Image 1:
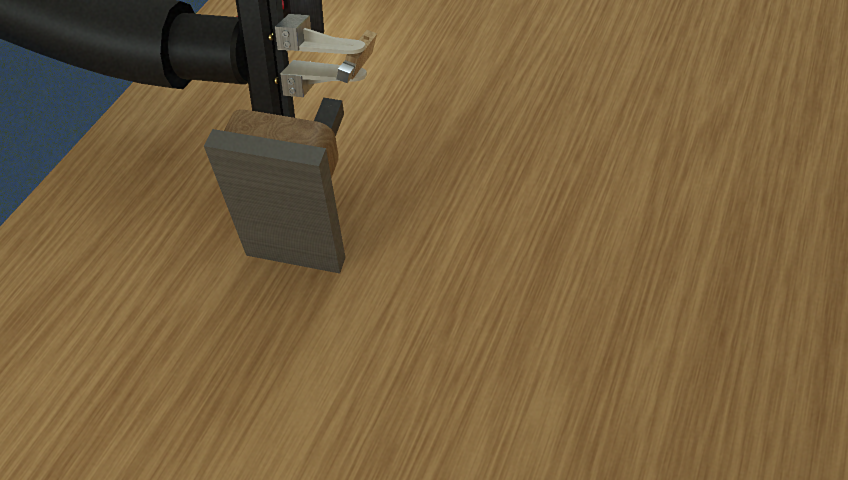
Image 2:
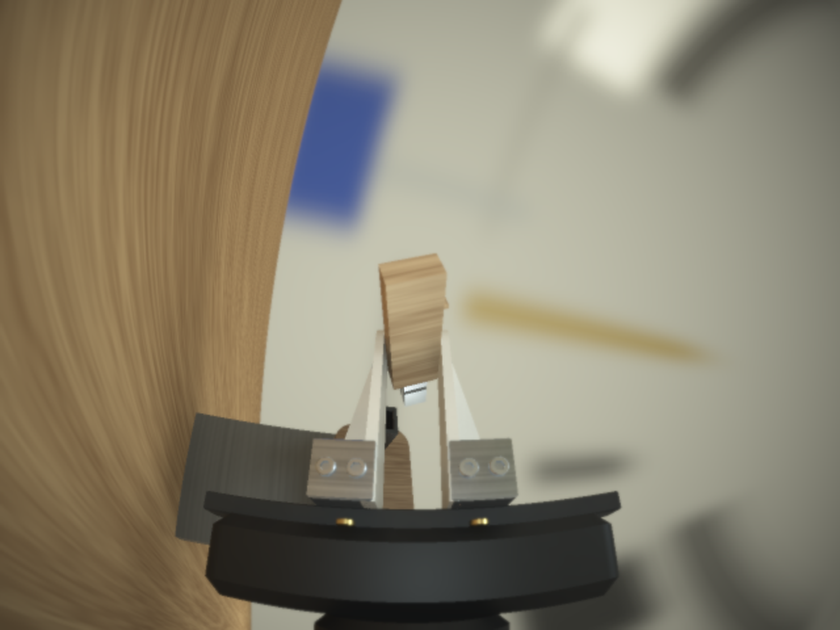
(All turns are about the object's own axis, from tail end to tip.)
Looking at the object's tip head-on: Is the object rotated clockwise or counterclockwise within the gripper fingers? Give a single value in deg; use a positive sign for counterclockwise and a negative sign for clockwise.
-16

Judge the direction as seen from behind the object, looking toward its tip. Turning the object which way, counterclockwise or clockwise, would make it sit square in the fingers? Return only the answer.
Clockwise
